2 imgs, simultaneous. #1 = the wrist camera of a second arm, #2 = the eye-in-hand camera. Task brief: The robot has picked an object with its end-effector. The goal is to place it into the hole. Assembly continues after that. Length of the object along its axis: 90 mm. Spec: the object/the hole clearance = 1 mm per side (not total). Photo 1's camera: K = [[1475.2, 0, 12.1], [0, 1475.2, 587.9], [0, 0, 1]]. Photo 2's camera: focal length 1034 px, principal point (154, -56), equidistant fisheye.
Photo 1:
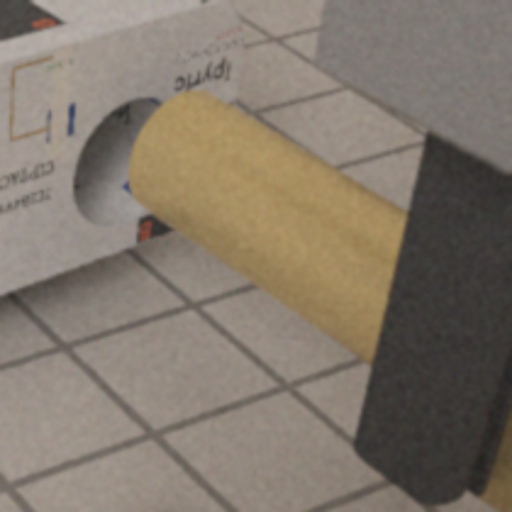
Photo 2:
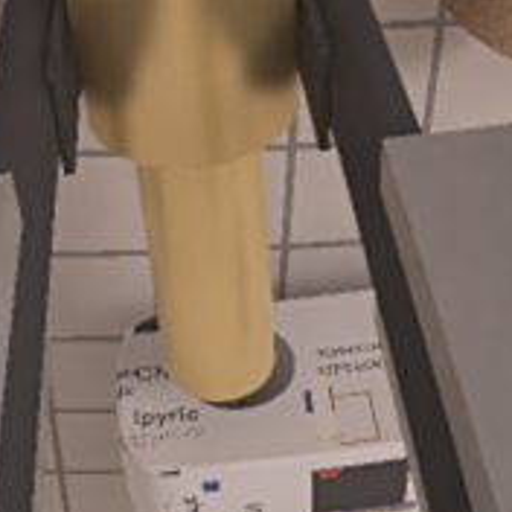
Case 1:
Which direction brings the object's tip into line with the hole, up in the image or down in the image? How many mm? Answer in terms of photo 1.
Down, 5.7 mm

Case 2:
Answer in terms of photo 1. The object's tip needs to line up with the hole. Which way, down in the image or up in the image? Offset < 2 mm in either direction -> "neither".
Down

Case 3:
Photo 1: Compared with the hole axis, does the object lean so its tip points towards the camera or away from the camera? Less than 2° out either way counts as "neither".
neither

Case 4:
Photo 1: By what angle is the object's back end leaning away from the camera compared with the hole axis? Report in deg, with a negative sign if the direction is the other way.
0
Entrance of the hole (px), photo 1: (127, 163)
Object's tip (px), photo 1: (178, 151)
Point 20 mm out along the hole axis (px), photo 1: (209, 219)
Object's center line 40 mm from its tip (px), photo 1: (363, 271)
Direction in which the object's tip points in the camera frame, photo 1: [-0.58, -0.58, 0.57]
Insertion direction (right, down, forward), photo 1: [-0.58, -0.58, 0.57]
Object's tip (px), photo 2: (219, 359)
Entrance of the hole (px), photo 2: (238, 365)
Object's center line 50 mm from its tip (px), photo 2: (197, 143)
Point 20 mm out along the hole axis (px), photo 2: (232, 293)
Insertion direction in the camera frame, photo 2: [0.11, 0.89, 0.44]
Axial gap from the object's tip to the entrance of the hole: 7.8 mm
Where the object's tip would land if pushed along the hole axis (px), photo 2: (222, 385)
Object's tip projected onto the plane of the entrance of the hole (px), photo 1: (146, 131)

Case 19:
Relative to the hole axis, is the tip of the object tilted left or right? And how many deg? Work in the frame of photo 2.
0°
